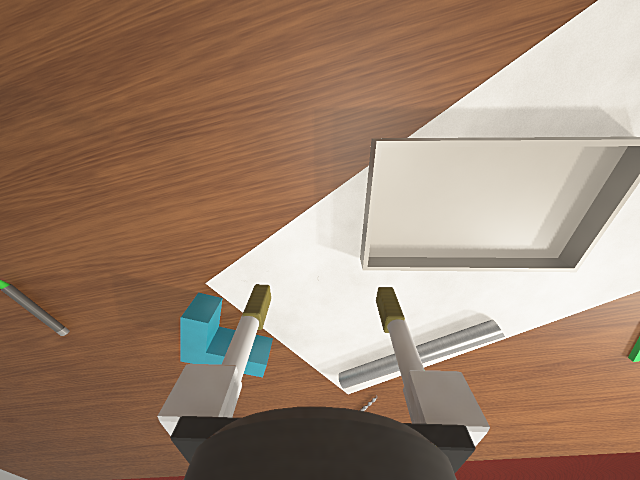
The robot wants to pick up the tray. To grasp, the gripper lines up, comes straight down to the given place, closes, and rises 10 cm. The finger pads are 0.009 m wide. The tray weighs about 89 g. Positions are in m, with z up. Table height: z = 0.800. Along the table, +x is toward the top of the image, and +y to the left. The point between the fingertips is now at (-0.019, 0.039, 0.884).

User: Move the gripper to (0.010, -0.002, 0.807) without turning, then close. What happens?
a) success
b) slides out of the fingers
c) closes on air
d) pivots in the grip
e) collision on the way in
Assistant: a
